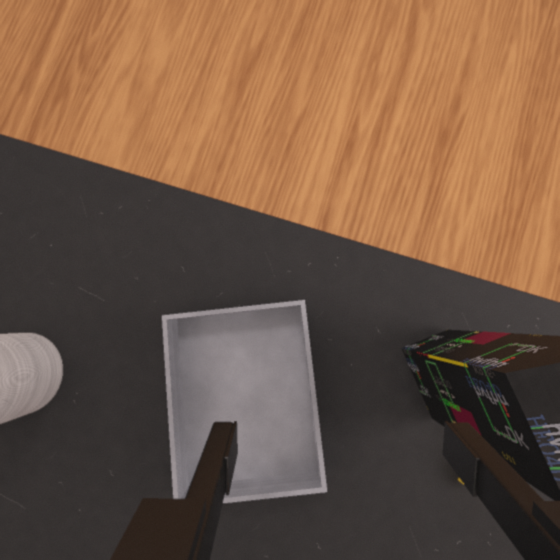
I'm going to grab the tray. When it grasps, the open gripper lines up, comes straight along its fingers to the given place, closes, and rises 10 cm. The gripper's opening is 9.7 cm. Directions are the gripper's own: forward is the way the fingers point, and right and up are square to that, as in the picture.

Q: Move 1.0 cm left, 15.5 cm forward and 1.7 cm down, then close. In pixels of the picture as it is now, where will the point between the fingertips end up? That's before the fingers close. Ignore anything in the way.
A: (301, 353)

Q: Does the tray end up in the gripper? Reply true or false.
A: true
